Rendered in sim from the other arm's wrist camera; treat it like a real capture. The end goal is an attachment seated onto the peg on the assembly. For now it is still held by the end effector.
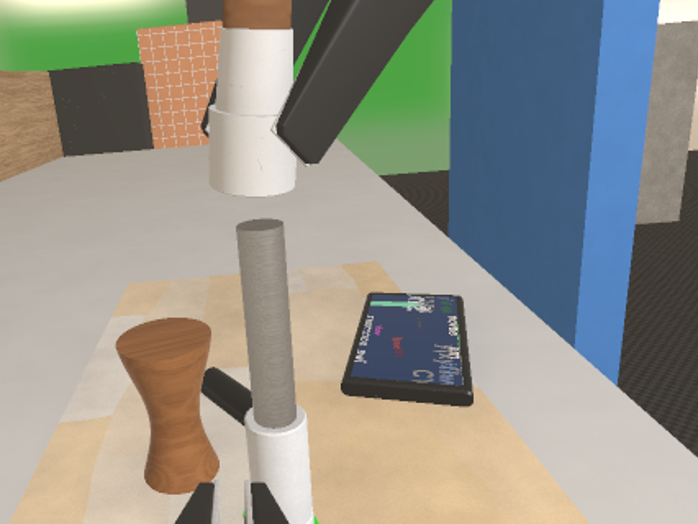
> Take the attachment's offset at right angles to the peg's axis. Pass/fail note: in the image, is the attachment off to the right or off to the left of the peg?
Off to the left
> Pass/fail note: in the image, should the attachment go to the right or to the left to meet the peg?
To the right
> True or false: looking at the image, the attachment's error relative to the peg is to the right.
False
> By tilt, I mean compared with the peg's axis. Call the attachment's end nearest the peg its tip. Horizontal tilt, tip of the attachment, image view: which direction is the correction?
Right
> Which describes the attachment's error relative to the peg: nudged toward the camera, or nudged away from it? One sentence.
It's nudged toward the camera.
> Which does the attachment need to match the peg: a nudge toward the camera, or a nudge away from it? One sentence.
It needs a nudge away from the camera.
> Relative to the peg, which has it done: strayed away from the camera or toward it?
toward
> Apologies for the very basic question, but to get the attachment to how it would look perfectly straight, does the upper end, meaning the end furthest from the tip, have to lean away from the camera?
Yes
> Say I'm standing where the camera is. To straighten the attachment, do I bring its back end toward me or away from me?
Away
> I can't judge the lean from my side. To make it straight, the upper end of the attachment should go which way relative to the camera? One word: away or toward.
away
